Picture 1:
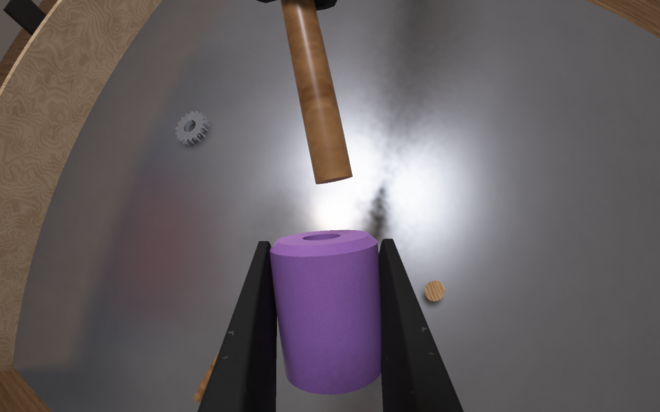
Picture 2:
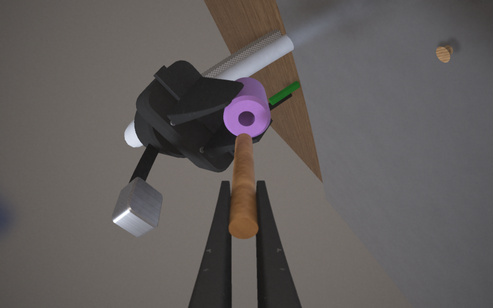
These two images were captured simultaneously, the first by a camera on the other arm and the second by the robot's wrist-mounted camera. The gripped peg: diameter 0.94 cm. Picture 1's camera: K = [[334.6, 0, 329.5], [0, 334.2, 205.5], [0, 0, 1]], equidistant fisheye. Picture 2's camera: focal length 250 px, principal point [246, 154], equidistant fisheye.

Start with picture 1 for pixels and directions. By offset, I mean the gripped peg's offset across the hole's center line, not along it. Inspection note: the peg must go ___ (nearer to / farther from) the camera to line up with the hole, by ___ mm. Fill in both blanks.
Farther from, 5 mm
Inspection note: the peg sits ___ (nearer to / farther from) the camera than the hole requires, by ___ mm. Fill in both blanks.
Nearer to, 5 mm
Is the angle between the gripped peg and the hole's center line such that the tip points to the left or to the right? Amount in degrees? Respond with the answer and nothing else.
7° right
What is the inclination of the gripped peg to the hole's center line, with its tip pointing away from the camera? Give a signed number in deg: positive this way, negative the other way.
-5
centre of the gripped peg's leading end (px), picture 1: [334, 180]
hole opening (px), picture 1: [321, 236]
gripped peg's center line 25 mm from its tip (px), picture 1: [315, 86]
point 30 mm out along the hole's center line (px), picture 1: [312, 124]
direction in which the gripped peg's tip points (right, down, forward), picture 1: [0.20, 0.98, -0.02]
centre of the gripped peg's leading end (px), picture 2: [243, 141]
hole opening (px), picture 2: [246, 118]
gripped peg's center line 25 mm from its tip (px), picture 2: [243, 161]
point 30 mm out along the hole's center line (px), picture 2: [247, 145]
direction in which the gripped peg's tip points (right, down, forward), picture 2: [-0.01, -0.43, 0.90]
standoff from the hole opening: 15 mm
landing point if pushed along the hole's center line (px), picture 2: [243, 128]
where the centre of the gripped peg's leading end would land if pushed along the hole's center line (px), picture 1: [338, 238]
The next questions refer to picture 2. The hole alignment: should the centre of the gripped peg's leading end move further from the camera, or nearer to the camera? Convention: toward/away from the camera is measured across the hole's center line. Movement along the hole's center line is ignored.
nearer
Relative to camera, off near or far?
Far
